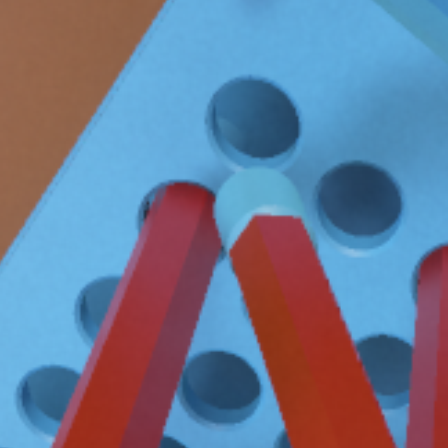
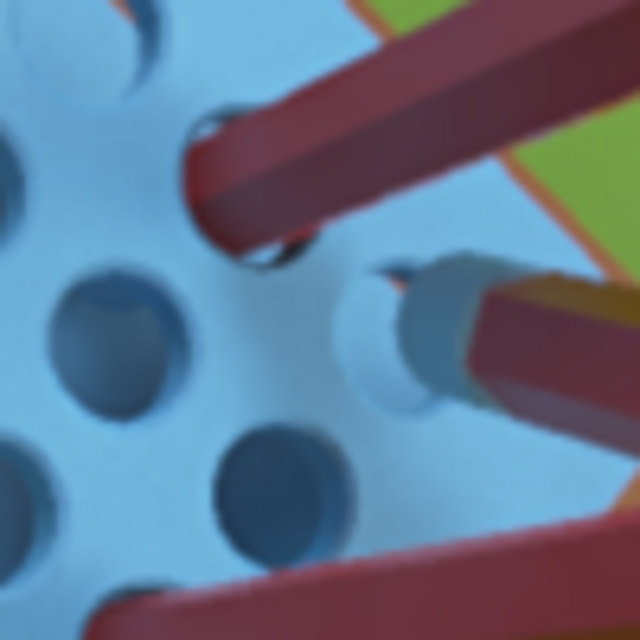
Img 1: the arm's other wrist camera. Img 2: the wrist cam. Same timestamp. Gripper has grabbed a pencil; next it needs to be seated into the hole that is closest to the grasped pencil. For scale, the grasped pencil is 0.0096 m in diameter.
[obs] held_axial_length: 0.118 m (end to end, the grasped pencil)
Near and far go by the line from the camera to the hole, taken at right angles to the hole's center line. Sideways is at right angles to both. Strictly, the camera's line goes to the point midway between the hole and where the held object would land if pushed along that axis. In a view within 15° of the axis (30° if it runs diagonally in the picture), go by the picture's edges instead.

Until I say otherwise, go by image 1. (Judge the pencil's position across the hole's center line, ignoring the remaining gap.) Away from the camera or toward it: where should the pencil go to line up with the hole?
Toward it
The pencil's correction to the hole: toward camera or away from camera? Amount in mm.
Toward camera, 3 mm.
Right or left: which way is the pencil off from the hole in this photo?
It's off to the right.
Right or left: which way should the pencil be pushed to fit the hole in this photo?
It should be pushed to the left.
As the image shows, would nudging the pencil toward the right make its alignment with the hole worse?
Yes
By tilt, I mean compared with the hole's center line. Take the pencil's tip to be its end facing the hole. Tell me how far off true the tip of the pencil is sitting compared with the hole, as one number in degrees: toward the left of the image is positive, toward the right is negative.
15°
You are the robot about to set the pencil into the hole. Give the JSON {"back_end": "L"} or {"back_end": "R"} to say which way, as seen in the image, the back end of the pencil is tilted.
{"back_end": "R"}
